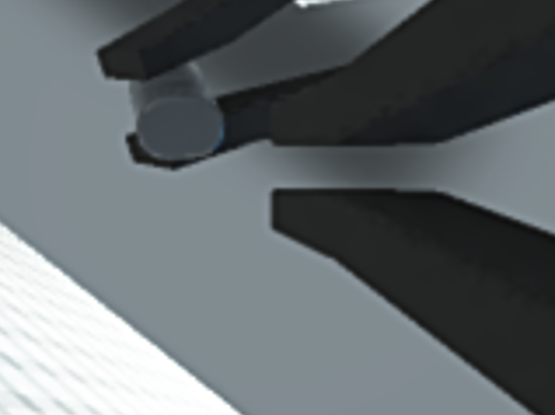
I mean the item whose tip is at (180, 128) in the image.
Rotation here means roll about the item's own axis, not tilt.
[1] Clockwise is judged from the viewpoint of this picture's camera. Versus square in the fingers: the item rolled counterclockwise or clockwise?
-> Clockwise
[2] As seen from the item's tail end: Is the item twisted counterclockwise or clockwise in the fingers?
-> Counterclockwise
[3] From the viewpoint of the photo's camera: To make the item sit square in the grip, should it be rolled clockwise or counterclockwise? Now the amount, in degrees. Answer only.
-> Counterclockwise, 15°
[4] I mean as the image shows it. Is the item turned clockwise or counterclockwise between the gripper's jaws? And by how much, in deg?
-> Clockwise, 15°
